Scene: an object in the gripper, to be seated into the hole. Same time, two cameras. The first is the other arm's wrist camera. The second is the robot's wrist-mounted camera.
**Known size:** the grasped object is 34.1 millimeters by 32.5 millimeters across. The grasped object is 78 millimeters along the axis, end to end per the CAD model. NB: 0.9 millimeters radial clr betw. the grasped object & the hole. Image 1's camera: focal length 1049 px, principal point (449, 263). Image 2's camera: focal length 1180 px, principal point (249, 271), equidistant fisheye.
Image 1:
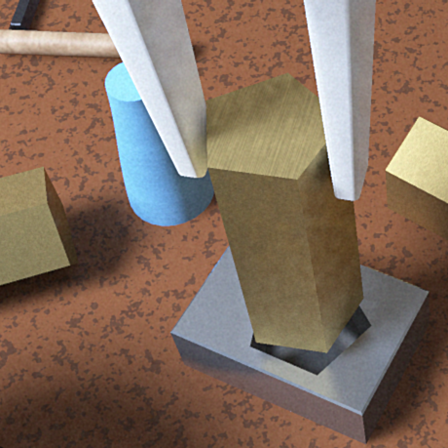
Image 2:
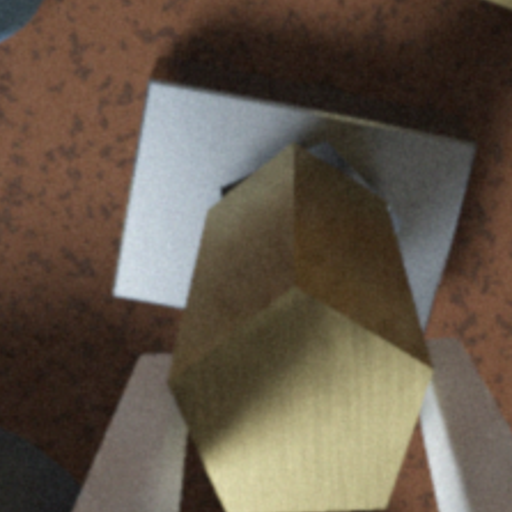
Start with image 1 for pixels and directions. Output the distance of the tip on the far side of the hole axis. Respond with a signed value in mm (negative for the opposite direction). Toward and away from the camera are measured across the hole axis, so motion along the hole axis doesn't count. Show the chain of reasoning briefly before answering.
Image 1: tip at (303, 305), hole at (308, 318)
Image 2: tip at (298, 233), hole at (305, 233)
Let g be the gap along the axis, d the offset away from image 1's camera, and s the offset to the right in image 1
s ≈ -0.6 mm
In image 1 it looks 4.1 mm out along the axis: 0.5 g + 0.87 d = 4.1
In image 2 it looks -0.2 mm out along the axis: 0.35 g - 0.87 d - 0.34 s = -0.2
Solving: g = 4.3 mm, d = 2.2 mm
So: 2.2

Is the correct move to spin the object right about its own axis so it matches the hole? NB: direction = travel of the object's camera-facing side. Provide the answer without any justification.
No

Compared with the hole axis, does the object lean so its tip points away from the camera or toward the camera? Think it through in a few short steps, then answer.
Tip at (303, 305)
50 mm back along its center line: (283, 201)
If it were straight, that would be at (283, 208)
The difference has a component of 7.9 px away from the camera
At about 3.16 px/mm, that's 7.9 / 3.16 = 2.5 mm
Its rear end leans asin(2.5 / 50) = 3° that way, so its tip points toward the camera
So: Toward
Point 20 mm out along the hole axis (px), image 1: (301, 284)
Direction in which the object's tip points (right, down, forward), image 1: [-0.01, 0.57, 0.82]
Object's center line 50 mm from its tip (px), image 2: (300, 332)
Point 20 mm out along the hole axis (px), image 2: (309, 271)
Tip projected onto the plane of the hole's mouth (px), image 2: (297, 225)
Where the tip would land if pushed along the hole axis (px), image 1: (305, 313)

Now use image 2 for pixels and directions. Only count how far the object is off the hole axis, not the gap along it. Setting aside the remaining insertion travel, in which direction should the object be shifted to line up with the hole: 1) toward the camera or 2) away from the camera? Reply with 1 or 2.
2

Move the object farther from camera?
Yes

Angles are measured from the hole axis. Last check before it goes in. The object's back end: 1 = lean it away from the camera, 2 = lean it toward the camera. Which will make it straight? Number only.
1

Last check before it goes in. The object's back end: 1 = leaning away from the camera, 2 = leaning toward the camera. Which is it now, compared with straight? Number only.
2
